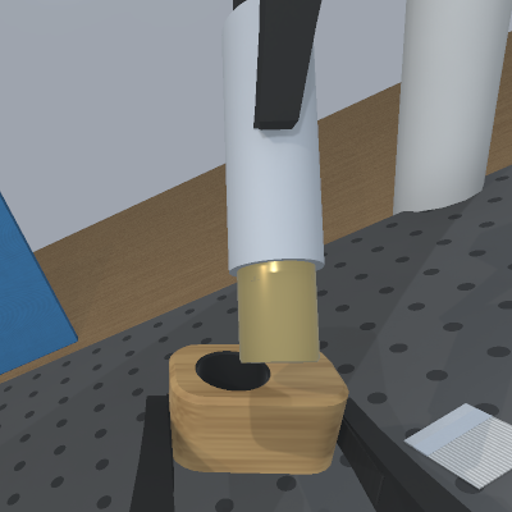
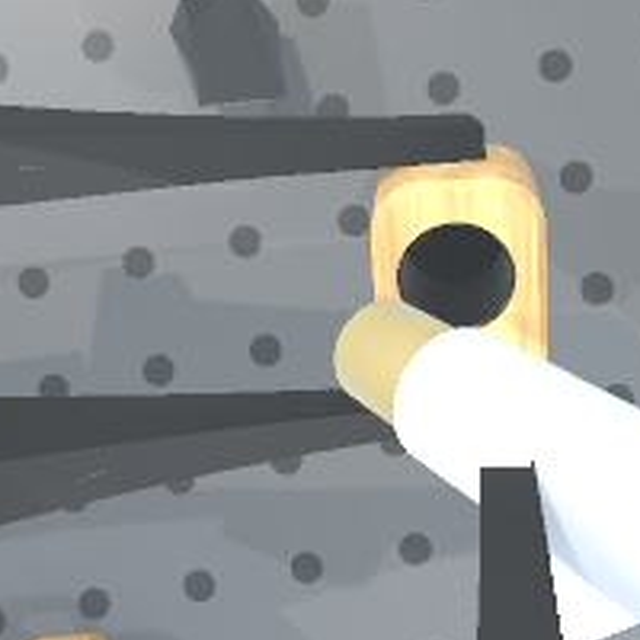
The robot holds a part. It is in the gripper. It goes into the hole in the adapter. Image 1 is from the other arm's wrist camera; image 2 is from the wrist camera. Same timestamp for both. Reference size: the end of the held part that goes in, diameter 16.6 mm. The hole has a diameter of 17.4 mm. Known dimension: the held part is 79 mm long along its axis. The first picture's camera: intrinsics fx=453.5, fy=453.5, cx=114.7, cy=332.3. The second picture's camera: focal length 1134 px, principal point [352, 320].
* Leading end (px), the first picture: [278, 362]
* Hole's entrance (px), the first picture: [232, 369]
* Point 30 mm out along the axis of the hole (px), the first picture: [243, 256]
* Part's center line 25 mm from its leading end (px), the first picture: [274, 251]
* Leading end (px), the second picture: [379, 349]
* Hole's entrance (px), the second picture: [456, 278]
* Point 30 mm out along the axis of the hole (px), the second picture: [460, 358]
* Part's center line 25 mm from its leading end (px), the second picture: [473, 407]
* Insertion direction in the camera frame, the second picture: [0.07, -0.39, 0.92]
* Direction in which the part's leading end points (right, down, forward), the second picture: [-0.49, -0.29, 0.82]
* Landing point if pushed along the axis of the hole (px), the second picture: [382, 324]
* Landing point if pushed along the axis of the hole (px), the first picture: [273, 398]
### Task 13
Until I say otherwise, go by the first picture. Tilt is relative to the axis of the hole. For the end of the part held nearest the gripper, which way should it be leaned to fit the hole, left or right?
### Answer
right
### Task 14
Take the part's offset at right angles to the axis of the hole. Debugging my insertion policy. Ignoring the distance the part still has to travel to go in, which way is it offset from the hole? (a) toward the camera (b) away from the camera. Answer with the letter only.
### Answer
a
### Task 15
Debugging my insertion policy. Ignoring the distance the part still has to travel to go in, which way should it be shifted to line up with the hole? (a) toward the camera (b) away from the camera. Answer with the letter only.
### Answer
b
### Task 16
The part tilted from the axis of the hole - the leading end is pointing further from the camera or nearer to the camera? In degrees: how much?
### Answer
32.3° nearer
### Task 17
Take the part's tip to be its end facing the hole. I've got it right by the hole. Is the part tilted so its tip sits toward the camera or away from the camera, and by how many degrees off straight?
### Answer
Tip toward the camera, 32.3°
